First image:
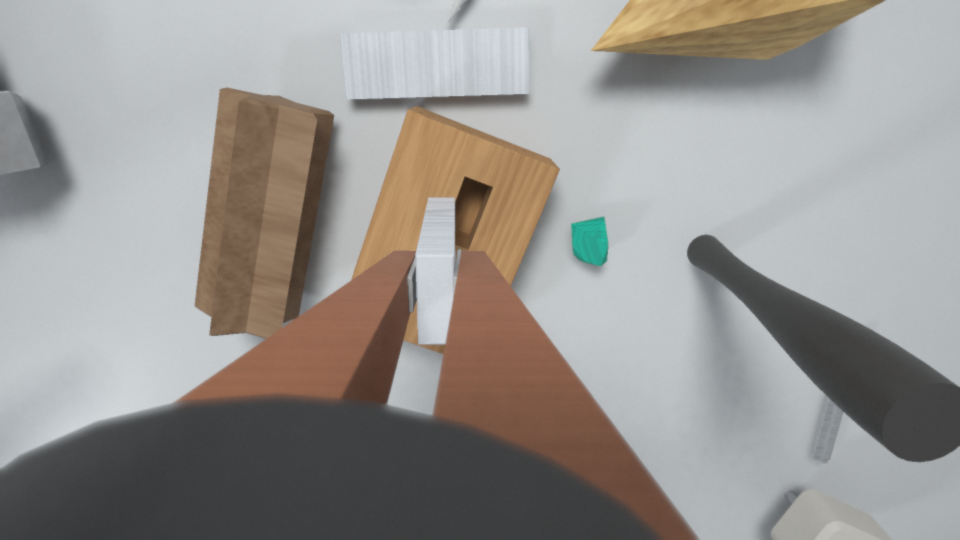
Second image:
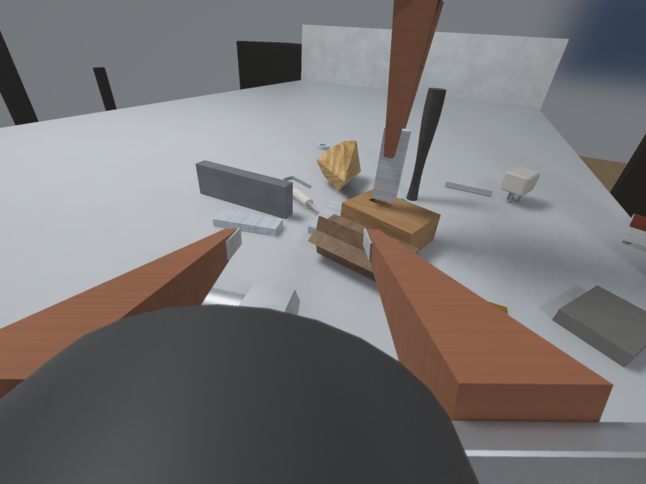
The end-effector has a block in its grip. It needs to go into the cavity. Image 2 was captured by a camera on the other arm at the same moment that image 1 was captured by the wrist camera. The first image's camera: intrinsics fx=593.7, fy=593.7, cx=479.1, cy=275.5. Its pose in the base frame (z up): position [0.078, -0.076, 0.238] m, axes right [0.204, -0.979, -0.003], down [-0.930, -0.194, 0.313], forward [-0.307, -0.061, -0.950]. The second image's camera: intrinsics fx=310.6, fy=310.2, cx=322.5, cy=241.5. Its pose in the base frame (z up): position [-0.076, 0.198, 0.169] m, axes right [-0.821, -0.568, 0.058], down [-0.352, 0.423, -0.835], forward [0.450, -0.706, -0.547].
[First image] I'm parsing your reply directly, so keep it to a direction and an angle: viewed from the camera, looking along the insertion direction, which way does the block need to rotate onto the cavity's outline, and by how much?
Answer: clockwise 21°
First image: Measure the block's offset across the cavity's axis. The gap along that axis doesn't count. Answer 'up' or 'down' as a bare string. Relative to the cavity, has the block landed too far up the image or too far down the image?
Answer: down
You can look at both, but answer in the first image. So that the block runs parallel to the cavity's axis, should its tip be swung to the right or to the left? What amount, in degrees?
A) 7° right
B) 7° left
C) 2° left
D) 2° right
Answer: D
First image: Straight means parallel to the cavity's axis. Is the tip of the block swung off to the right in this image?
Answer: No.
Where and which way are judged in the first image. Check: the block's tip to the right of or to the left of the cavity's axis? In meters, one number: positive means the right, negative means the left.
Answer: -0.0083
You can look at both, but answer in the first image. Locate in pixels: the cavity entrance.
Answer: [466, 213]
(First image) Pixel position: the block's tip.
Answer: [442, 229]
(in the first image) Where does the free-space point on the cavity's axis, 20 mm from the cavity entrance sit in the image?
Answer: [465, 226]
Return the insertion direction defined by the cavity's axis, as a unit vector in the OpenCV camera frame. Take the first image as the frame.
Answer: [0.00, -0.31, 0.95]
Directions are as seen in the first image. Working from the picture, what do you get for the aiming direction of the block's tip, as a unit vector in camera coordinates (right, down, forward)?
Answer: [-0.04, -0.32, 0.95]
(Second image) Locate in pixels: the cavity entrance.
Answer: [380, 202]
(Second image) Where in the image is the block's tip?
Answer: [383, 199]
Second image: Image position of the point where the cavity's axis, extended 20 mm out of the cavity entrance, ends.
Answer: [383, 184]
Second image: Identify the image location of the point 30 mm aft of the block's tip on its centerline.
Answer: [389, 170]
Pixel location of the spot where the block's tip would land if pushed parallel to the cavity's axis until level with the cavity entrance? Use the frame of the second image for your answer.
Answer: [382, 206]
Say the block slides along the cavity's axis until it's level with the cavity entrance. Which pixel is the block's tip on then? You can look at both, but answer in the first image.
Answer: [443, 224]
